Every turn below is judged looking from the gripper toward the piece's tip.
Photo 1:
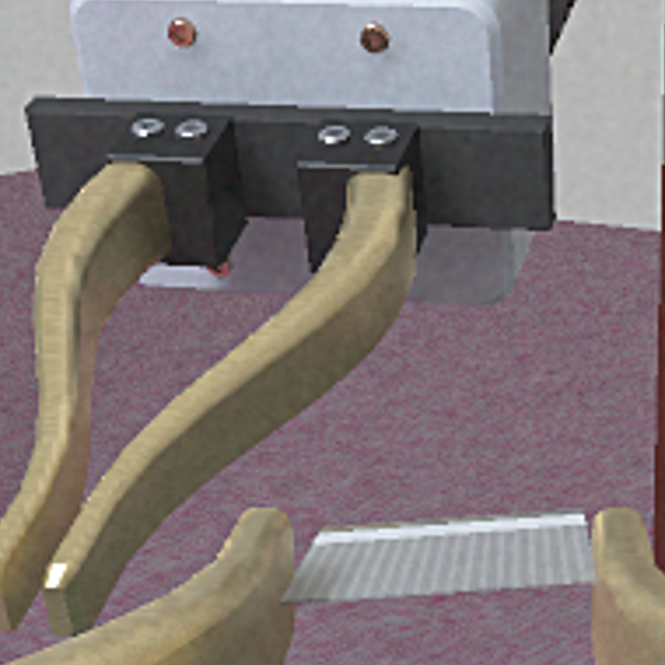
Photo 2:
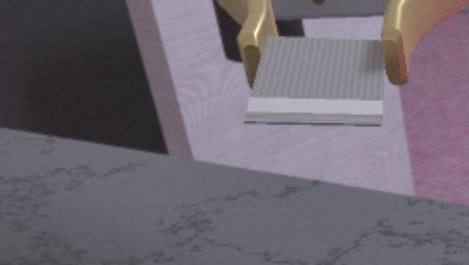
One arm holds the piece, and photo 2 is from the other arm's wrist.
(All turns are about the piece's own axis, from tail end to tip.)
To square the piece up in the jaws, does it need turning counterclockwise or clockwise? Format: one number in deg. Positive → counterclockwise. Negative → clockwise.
-4
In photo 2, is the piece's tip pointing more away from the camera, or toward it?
toward
